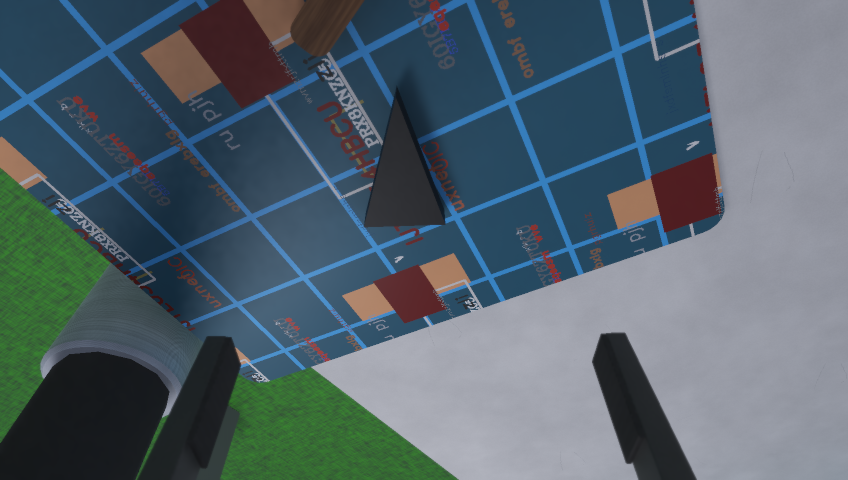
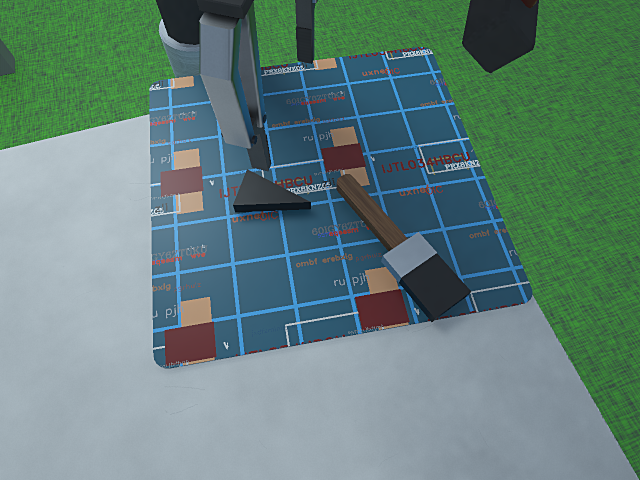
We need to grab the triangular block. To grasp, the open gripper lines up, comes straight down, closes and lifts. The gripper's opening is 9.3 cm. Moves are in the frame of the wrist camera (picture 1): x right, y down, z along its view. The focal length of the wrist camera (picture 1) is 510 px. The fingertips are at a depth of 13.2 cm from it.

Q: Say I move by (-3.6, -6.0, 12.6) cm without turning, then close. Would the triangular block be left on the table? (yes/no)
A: no

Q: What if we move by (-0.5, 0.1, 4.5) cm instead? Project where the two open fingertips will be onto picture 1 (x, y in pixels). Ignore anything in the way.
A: (270, 325) and (537, 323)

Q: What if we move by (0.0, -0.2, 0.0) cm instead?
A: (237, 341) and (595, 338)

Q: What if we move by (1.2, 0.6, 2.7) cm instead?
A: (305, 352) and (604, 350)

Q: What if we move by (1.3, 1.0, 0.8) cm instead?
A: (295, 380) and (632, 376)

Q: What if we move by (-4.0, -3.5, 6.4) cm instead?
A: (192, 224) and (435, 222)

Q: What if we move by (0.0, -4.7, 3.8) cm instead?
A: (279, 185) and (557, 183)

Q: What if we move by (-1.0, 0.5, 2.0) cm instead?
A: (227, 351) and (538, 348)
